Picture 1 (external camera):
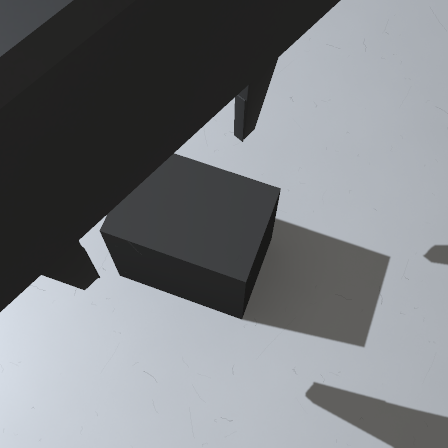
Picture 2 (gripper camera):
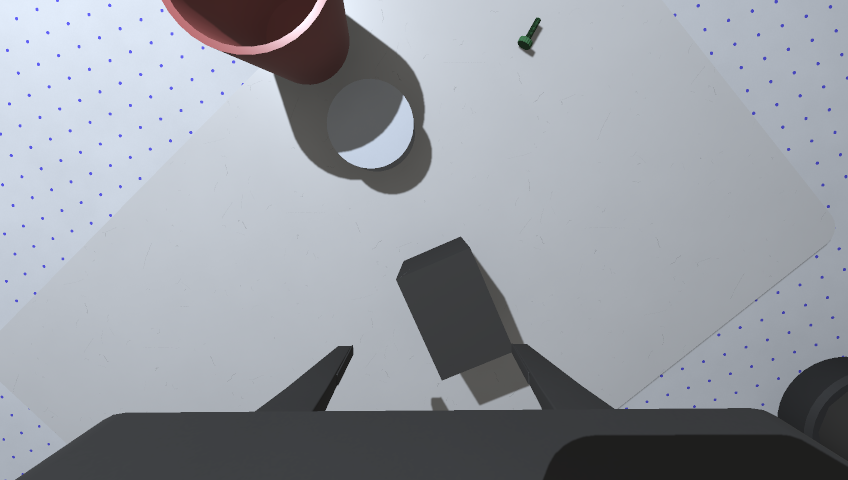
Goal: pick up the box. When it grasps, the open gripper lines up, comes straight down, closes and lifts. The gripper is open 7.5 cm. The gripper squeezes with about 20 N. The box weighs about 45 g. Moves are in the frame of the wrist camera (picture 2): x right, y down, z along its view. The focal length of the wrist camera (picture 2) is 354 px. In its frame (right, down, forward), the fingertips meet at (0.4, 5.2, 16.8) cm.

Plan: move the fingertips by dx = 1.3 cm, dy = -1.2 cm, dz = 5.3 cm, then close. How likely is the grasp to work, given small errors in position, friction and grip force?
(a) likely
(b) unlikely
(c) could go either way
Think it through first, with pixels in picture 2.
Open fingertips: (390, 304) and (510, 302)
Their height above the table: 4.0 cm
Way in: clear.
The fingers overlap it by 2.0 cm from their tips.
Width at the pads: 5.0 cm
Once gripped, the pads press on it about 20° from head-on.
Weight: about 45 g
Center of mass: (452, 300), 0.1 cm horizontally from the middle of where it's gripped
The pads can hold that.
Answer: a

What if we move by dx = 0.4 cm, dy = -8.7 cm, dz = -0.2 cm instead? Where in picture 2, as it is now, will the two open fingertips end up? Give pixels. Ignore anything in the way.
(360, 166) and (520, 163)

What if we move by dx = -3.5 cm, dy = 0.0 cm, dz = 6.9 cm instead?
(322, 317) and (434, 316)

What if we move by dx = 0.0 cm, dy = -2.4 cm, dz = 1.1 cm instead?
(357, 296) and (506, 294)

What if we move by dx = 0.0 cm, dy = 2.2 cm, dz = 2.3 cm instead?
(361, 377) and (500, 376)
